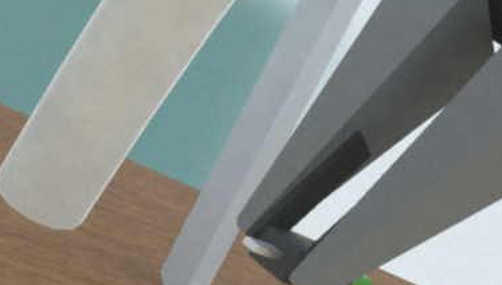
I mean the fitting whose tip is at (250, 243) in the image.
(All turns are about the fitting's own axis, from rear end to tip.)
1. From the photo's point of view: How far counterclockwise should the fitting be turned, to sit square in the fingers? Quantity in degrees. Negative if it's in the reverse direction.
-5

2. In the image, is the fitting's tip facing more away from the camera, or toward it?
toward
